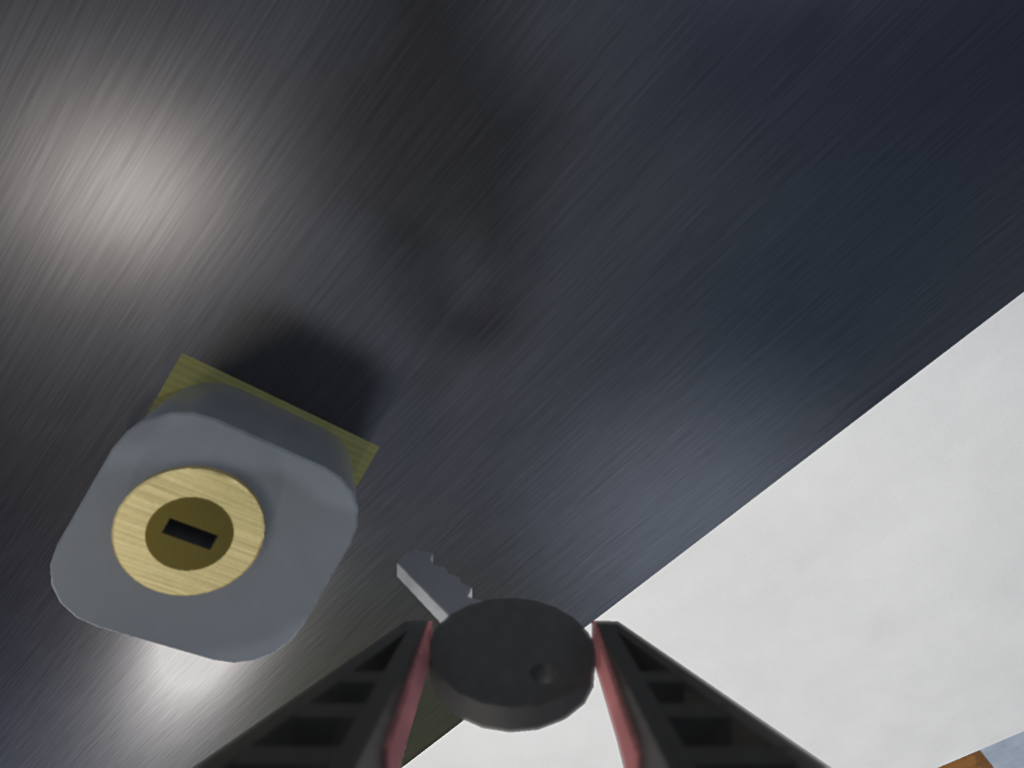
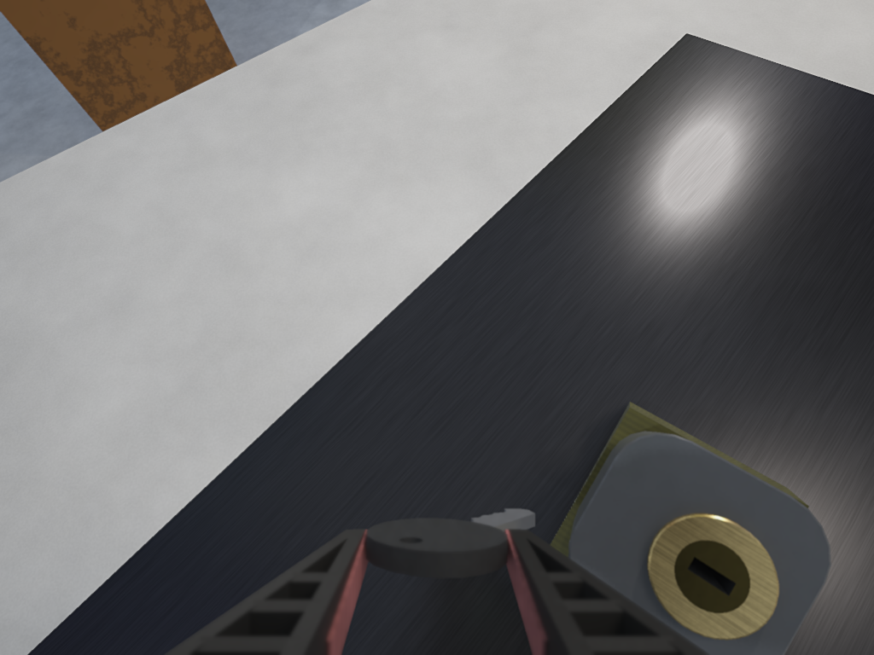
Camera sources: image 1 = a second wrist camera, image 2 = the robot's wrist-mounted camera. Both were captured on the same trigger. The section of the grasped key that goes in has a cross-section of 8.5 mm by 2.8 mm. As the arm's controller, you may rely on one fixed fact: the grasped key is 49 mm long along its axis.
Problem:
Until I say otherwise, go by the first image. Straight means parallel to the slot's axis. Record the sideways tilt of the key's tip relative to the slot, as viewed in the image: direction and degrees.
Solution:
Left, 17°

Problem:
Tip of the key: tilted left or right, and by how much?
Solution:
Left by 17°

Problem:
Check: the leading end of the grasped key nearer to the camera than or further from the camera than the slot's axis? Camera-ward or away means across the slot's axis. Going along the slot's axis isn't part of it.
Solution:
Further

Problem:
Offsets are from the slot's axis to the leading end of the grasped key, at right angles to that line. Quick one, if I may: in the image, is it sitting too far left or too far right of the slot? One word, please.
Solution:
right

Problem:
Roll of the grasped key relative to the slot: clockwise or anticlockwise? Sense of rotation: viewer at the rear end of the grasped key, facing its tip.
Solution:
Anticlockwise

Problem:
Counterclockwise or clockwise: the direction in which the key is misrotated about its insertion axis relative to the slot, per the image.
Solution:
counterclockwise

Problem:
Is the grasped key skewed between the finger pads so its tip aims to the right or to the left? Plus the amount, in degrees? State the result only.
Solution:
Left, 35 degrees
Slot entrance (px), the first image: (190, 534)
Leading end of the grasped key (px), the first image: (410, 557)
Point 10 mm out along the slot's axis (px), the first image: (176, 560)
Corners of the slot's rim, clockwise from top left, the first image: (170, 517), (218, 535), (210, 550), (161, 532)
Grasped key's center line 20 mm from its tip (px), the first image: (459, 605)
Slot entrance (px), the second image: (711, 576)
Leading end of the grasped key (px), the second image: (523, 515)
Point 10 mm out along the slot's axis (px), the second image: (723, 591)
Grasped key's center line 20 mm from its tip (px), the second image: (481, 529)
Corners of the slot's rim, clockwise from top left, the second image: (694, 556), (736, 583), (728, 596), (687, 569)
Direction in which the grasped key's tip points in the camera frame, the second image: [0.58, 0.17, 0.80]
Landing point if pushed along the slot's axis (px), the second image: (524, 514)
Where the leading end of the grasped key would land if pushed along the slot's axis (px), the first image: (409, 553)

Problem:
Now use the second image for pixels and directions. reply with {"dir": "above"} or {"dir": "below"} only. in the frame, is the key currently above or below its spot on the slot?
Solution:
{"dir": "above"}

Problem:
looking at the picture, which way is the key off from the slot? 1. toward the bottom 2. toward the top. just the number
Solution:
2

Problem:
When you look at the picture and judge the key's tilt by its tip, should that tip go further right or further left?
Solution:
The tip should go further left.

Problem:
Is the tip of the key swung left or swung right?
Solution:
It's swung right.

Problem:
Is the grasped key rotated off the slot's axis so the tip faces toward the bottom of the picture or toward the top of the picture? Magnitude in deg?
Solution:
Down, 1 degree

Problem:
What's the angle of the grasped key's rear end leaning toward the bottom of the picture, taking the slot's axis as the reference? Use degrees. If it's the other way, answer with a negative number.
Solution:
-1
